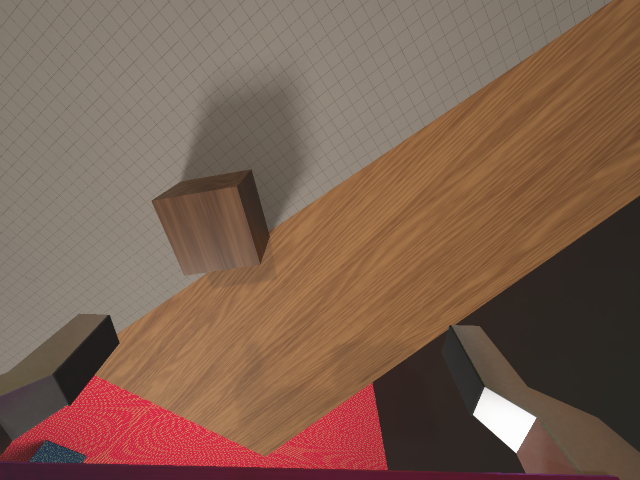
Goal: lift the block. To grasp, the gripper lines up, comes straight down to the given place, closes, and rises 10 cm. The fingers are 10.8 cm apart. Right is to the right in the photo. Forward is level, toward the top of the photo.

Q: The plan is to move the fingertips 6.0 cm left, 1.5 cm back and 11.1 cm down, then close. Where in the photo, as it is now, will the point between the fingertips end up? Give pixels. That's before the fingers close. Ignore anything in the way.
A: [213, 231]

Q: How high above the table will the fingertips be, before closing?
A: 4.1 cm

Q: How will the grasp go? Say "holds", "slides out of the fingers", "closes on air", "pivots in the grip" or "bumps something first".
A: holds
